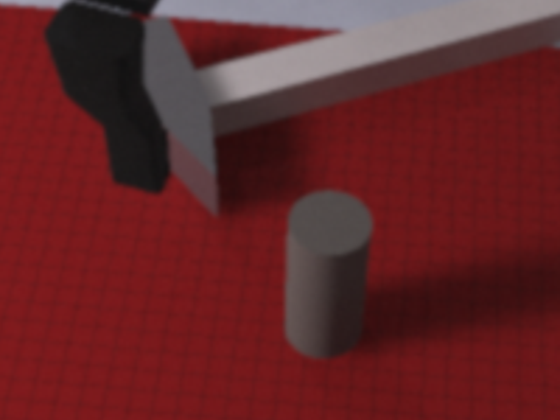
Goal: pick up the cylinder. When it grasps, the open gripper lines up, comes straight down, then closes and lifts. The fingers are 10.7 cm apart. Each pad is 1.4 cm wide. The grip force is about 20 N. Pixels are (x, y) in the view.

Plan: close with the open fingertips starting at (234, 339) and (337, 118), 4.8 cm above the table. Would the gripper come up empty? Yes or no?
Yes
